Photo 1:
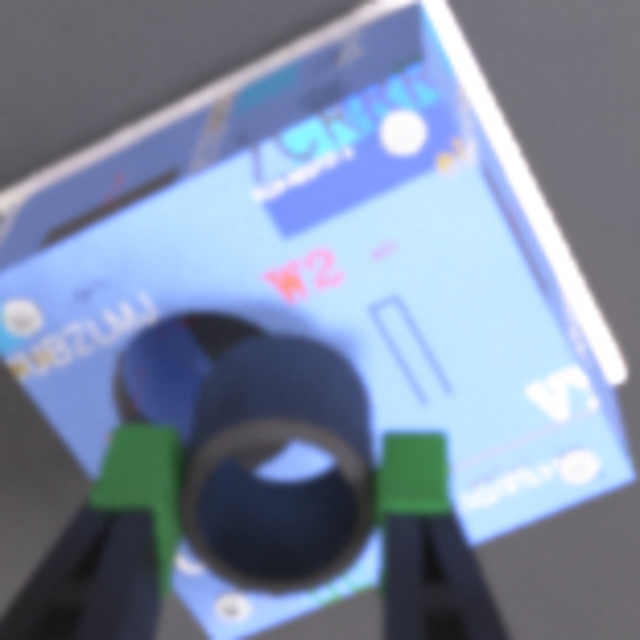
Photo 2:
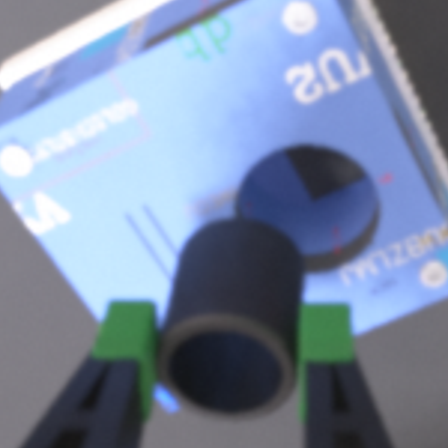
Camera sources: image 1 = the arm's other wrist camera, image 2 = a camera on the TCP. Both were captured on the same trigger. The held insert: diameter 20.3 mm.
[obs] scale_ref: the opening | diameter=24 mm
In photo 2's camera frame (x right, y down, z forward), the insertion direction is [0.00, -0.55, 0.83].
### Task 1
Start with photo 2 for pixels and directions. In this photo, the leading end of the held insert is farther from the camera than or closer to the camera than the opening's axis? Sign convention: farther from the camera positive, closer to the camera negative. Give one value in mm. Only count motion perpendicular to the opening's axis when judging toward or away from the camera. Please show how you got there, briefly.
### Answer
Photo 2: leading end at x=241, y=270, opening at x=307, y=211
Photo 1: leading end at x=284, y=415, opening at x=209, y=396
Let g be the gap along the axis, d the offset away from photo 2's camera, and s the offset to the right in photo 2
s ≈ -9.7 mm
In photo 2 it looks 9.3 mm out along the axis: 0.47 g + 0.88 d + 0.05 s = 9.3
In photo 1 it looks 0.3 mm out along the axis: 0.52 g - 0.84 d + 0.15 s = 0.3
Solving: g = 11.5 mm, d = 5.0 mm
So: 5.0

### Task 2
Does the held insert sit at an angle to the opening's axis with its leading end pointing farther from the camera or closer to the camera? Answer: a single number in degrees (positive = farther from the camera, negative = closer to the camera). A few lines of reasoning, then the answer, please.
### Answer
If it were straight, the held insert would be seen about 31° from end-on
It's seen about 38° from end-on
Its back end leans 38 - 31 = 7° farther from the camera, so its leading end points closer to the camera
So: -7
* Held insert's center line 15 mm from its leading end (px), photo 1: x=280, y=475
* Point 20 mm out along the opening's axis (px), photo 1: x=189, y=488
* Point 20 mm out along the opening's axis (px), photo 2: x=306, y=275
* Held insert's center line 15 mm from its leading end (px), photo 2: x=231, y=333
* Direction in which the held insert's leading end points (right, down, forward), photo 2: [0.04, -0.64, 0.77]
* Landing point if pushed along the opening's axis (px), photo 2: x=245, y=234
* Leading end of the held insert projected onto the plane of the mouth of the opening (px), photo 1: x=291, y=366

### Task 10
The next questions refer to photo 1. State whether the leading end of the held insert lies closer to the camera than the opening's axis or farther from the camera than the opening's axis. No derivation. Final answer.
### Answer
Closer

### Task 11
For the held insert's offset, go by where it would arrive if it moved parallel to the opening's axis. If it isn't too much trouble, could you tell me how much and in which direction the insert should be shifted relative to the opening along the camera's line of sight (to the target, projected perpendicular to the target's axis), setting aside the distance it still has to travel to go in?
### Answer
6.2 mm away from the camera

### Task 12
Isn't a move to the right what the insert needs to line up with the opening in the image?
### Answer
No
